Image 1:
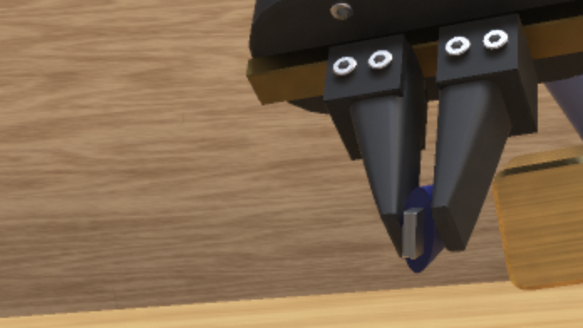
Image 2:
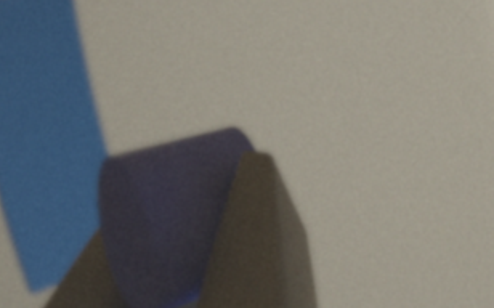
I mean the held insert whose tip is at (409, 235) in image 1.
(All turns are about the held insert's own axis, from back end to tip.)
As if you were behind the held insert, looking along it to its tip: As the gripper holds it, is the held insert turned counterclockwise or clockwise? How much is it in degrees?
10.9° counterclockwise
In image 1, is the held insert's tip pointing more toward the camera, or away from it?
Toward
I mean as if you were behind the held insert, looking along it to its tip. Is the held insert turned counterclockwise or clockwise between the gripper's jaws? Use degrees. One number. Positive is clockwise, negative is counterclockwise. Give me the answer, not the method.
-10.9
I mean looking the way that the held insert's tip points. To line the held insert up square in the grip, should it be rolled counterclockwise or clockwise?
Clockwise
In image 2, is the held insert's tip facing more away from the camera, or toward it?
Away
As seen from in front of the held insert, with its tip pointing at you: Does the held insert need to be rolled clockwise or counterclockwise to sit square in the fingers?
Counterclockwise
